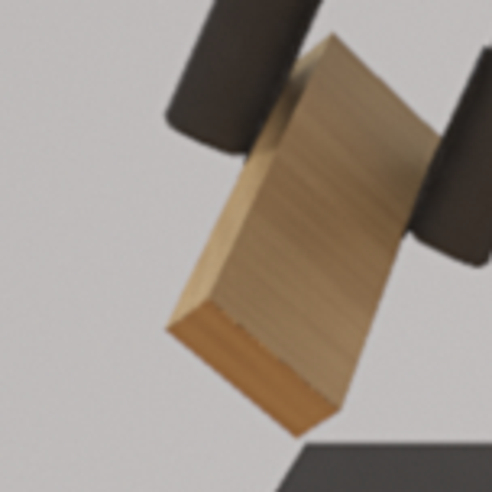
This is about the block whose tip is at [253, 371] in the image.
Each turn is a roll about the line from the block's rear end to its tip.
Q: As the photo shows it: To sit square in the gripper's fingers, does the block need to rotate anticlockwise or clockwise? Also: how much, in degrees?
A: Anticlockwise, 23 degrees
